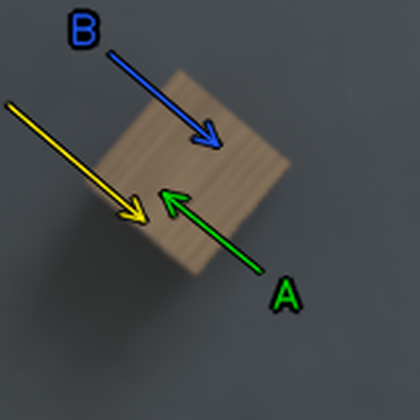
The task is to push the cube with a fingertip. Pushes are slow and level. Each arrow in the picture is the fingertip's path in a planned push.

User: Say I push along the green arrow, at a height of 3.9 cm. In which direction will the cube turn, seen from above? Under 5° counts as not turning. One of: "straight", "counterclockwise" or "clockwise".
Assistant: clockwise
